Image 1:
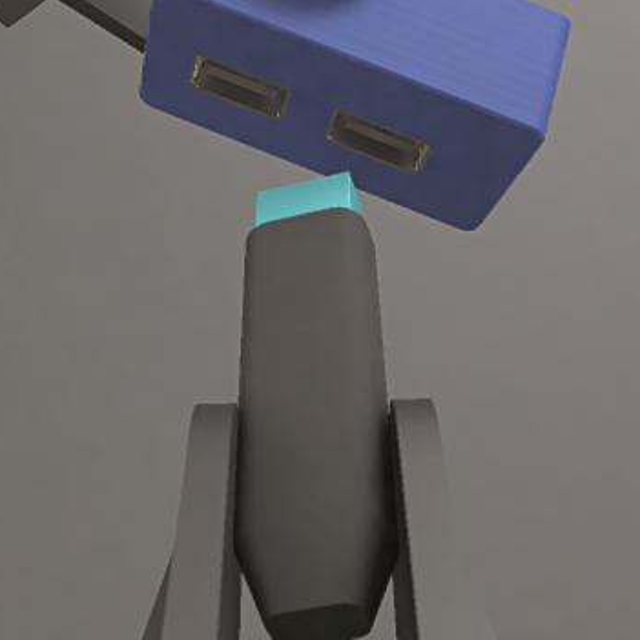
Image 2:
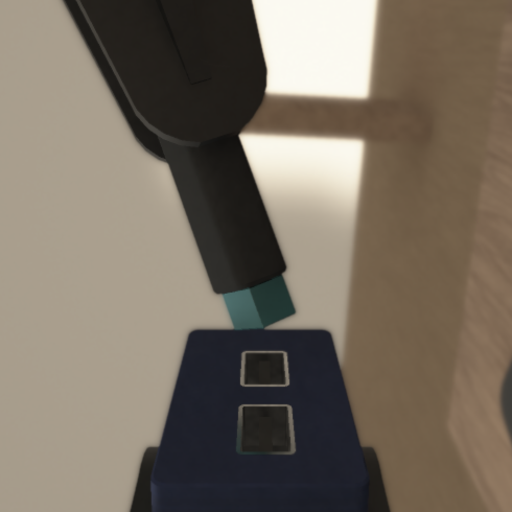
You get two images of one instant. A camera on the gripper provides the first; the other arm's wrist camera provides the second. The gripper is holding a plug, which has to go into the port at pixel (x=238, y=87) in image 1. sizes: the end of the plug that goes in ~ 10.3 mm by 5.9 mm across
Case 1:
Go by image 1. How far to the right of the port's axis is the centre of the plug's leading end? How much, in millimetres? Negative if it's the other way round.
12.0
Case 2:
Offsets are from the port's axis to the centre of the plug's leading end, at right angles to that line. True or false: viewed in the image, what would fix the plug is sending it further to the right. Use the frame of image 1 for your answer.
False
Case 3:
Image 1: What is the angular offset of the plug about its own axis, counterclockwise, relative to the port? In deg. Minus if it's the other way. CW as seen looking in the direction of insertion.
30.3
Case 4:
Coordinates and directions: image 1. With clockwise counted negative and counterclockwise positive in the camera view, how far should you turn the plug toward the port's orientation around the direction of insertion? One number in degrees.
-30.3°
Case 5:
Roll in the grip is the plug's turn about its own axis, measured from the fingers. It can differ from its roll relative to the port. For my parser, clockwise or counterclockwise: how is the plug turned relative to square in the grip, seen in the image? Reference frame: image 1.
counterclockwise
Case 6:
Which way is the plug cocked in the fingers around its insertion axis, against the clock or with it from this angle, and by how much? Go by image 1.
Against the clock, 15.5°
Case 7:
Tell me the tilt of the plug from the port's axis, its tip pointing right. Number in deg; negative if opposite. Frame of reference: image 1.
-14.1
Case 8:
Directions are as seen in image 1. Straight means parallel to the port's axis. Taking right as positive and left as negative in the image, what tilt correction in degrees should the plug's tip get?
14.1°
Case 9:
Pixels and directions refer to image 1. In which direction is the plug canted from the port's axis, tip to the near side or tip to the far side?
far side
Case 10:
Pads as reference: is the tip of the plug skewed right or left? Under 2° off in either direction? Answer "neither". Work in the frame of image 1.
neither
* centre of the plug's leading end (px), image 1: (309, 199)
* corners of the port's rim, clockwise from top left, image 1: (197, 55), (287, 90), (278, 118), (191, 84)
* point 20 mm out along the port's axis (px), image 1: (169, 239)
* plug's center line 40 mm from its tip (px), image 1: (316, 562)
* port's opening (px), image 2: (265, 428)
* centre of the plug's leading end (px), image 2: (264, 322)
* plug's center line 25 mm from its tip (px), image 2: (208, 165)
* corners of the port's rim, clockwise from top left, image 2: (242, 406), (287, 406), (291, 452), (240, 452)
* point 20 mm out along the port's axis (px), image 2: (265, 286)
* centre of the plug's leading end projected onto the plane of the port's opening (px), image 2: (264, 383)
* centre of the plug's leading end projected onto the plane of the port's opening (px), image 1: (337, 126)
